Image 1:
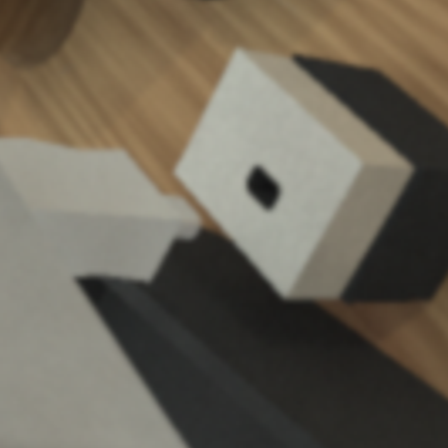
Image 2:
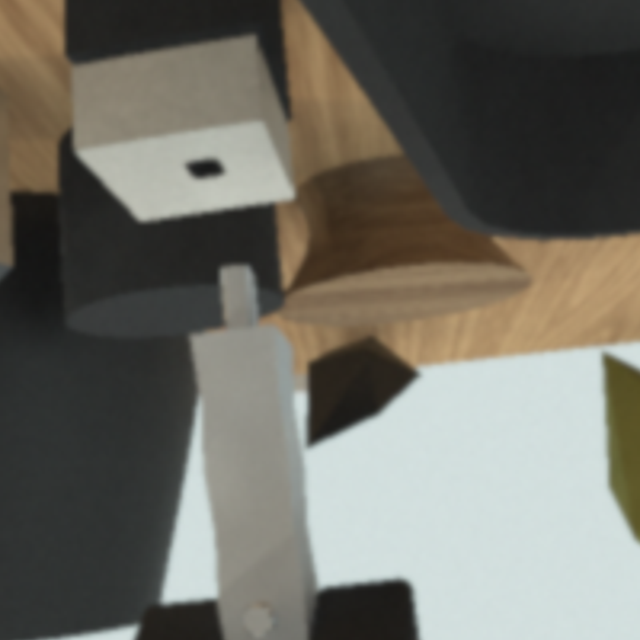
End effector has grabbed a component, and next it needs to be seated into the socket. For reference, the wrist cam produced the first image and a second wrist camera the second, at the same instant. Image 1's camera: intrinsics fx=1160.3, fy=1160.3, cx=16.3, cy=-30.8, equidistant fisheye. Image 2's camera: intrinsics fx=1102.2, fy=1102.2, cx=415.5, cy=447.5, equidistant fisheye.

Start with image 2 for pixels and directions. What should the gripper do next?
Move the component 2.0 mm to the left and 2.9 mm further from the camera. Then guide it straight in.
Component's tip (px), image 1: (186, 217)
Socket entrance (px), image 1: (263, 187)
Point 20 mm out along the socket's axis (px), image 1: (107, 173)
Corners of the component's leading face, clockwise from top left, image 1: (180, 194), (203, 220), (192, 241), (169, 214)
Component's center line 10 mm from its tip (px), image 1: (103, 211)
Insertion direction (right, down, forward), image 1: [0.84, 0.18, 0.52]
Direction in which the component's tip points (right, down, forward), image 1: [0.84, 0.18, 0.52]
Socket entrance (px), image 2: (205, 168)
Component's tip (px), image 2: (237, 271)
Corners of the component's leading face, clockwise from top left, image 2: (218, 267), (247, 263), (255, 275), (228, 279)
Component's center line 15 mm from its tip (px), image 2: (254, 444)
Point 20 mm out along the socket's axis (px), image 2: (224, 385)
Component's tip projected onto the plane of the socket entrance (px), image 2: (227, 155)
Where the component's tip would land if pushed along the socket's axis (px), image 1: (265, 222)
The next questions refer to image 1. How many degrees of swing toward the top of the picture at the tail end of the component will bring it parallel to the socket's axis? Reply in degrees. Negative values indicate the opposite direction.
0.0
